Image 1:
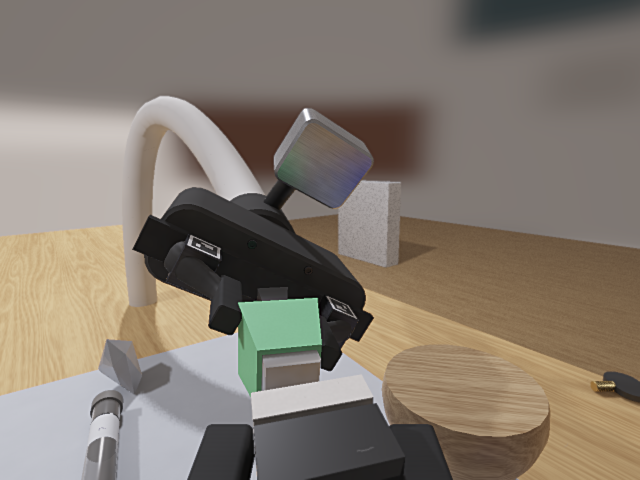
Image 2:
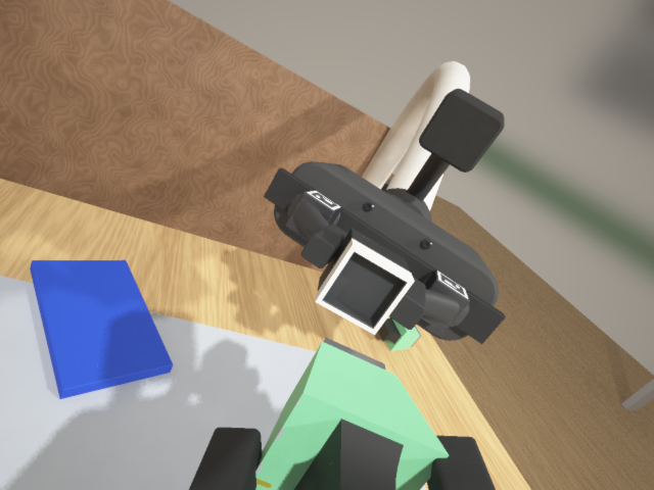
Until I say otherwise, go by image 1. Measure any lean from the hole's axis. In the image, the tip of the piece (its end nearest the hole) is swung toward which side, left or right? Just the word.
right
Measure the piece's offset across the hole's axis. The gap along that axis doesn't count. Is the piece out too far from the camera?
Yes
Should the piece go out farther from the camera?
No
